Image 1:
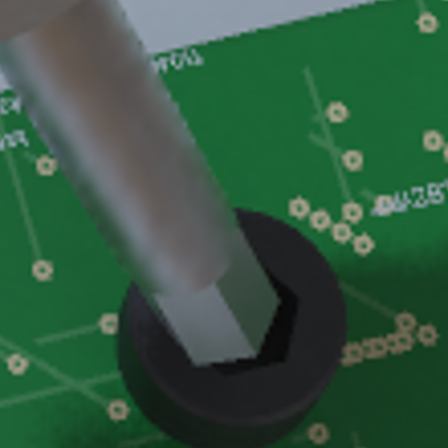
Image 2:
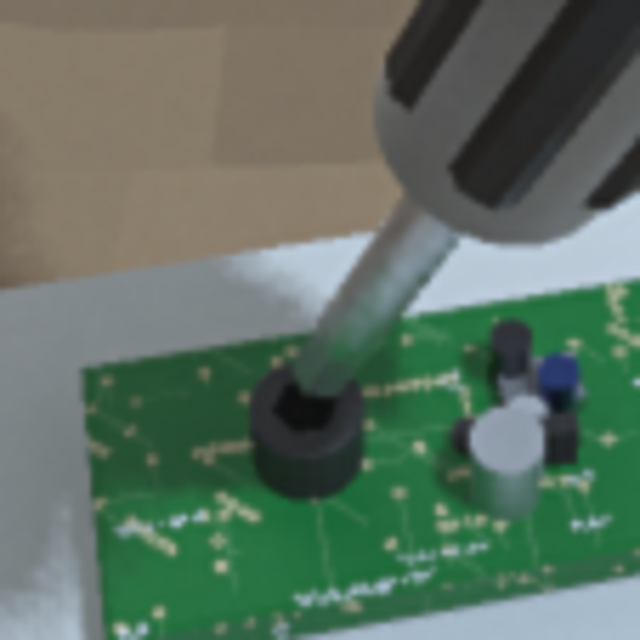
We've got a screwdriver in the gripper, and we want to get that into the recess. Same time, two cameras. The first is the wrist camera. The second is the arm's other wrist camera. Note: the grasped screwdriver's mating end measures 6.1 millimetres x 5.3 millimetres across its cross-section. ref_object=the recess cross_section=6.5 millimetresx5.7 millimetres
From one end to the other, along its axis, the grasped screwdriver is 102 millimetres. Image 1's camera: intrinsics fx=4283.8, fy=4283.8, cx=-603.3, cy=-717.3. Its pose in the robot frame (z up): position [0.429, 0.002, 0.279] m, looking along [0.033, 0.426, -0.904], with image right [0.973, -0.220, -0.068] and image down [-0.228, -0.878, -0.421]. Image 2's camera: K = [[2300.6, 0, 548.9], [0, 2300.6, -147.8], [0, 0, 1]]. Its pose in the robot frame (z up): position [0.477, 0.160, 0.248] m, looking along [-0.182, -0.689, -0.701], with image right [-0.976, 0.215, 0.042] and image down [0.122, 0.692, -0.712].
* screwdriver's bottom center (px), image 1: [220, 313]
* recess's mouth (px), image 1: [238, 314]
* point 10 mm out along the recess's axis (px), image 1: [260, 272]
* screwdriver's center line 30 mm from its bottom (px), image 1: [75, 64]
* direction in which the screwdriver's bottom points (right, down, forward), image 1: [0.36, 0.55, 0.75]
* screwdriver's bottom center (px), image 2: [320, 369]
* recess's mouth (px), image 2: [306, 405]
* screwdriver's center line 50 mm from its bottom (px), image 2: [487, 141]
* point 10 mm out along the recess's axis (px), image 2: [302, 346]
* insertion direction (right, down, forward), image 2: [-0.04, 0.71, 0.70]
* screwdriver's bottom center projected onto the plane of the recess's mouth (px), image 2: [322, 397]
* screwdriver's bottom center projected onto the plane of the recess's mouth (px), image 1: [210, 332]
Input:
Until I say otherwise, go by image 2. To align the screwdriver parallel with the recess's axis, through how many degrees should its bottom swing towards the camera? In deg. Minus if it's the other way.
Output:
13
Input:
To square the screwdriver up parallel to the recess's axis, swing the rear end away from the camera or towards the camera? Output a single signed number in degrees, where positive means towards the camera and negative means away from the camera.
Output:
-13
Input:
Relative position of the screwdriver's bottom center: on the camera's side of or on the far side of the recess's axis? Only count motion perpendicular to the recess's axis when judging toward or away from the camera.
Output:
far side
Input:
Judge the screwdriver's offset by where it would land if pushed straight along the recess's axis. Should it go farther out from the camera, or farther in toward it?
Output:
Farther in toward the camera, 0.7 mm.
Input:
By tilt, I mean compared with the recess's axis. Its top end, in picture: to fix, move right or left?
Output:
left
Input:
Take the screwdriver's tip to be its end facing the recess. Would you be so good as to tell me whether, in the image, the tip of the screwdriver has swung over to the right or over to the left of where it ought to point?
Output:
It has swung 16° over to the left.
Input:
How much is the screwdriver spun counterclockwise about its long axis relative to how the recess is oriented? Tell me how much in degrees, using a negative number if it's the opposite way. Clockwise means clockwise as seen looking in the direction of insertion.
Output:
-9
